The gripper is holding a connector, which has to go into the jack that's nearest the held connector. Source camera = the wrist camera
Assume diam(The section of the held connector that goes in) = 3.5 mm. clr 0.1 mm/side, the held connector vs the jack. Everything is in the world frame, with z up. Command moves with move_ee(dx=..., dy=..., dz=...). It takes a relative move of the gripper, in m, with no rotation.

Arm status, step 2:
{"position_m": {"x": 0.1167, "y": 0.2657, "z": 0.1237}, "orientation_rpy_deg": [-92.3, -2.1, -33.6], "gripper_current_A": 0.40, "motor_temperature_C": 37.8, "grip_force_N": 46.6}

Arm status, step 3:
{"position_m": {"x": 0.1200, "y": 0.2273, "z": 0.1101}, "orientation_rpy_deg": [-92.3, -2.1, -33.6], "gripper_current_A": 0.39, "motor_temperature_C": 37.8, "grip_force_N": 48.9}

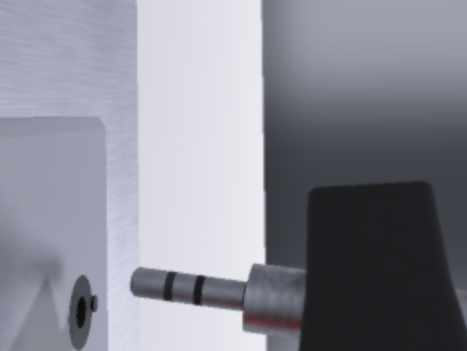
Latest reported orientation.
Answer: [-92.3, -2.1, -33.6]

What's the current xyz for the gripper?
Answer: {"x": 0.1200, "y": 0.2273, "z": 0.1101}

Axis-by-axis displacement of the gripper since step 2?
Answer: {"x": 0.0033, "y": -0.0384, "z": -0.0136}

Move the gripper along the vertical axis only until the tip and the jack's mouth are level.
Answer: move_ee(dx=0.0000, dy=0.0000, dz=-0.0063)
